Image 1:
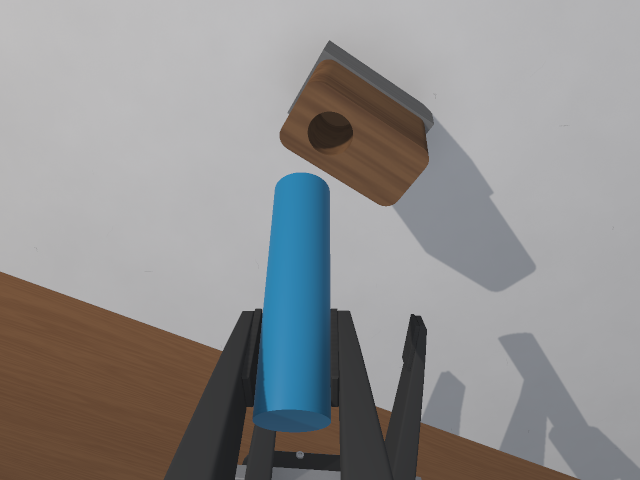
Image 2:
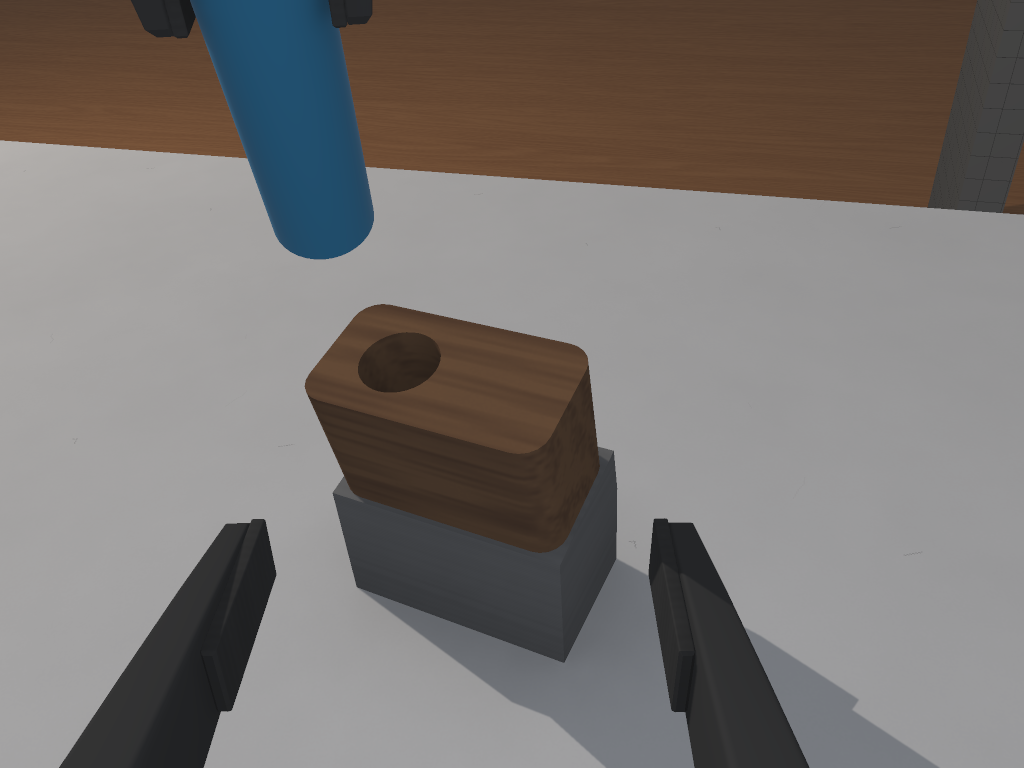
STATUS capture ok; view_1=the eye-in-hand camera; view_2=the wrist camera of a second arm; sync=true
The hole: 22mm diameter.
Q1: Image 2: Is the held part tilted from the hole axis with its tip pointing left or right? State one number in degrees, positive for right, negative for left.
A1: -3
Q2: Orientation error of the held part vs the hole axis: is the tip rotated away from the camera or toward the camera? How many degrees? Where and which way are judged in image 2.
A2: 19° away
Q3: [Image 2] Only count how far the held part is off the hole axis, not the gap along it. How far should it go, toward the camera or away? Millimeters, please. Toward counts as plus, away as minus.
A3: -3.5 mm
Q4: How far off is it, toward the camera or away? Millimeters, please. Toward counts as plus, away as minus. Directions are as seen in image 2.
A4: +3.5 mm
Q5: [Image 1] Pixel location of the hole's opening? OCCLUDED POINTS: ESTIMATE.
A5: (330, 134)
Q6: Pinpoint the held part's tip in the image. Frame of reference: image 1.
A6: (302, 192)
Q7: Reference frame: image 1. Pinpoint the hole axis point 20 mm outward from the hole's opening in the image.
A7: (324, 151)
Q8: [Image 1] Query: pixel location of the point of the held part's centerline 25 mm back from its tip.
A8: (300, 243)
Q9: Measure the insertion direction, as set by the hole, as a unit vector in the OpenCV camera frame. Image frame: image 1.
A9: [0.13, -0.56, 0.81]
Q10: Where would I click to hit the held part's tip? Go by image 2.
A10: (323, 217)
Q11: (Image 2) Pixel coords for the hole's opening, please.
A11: (399, 361)
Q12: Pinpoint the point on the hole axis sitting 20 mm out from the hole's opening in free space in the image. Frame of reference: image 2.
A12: (380, 303)
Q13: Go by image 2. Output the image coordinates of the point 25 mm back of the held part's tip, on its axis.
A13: (301, 136)
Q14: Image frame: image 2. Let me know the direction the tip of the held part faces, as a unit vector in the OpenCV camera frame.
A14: [-0.02, 0.45, 0.89]
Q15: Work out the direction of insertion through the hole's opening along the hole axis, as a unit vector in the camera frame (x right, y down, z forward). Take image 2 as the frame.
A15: [0.14, 0.68, 0.72]
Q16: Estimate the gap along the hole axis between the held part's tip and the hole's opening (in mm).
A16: 50.1
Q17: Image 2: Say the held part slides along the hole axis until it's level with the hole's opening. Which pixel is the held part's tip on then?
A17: (380, 377)
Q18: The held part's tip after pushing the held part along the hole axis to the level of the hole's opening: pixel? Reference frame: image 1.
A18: (320, 142)
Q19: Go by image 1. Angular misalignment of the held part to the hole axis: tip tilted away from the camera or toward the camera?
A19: Toward
